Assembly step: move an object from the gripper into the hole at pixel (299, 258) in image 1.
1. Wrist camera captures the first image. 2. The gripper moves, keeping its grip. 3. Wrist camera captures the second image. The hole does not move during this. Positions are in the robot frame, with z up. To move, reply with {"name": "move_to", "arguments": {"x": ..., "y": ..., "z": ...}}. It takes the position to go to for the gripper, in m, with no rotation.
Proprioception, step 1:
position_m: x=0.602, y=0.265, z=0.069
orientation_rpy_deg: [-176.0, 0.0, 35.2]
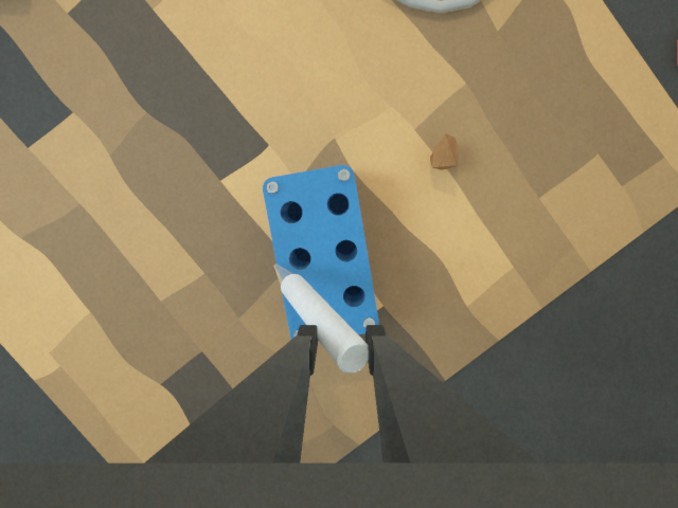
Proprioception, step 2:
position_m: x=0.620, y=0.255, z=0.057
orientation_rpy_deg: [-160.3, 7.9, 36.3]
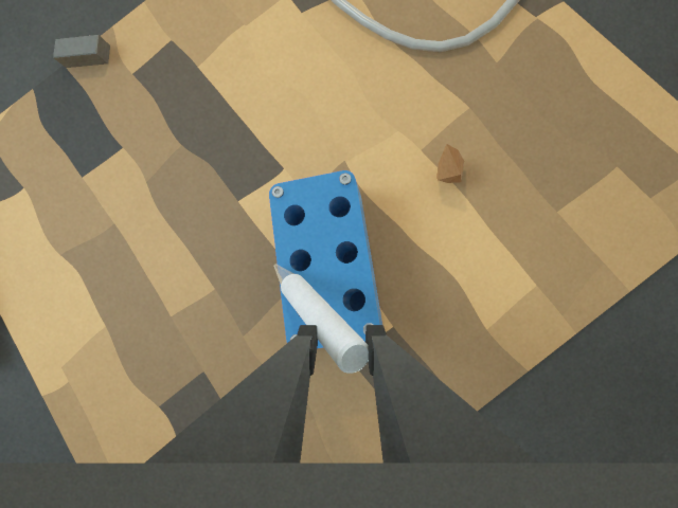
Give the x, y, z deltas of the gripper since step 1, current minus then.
x=0.018, y=-0.010, z=-0.012

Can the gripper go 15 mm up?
{"name": "move_to", "arguments": {"x": 0.620, "y": 0.255, "z": 0.072}}

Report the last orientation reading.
[-160.3, 7.9, 36.3]
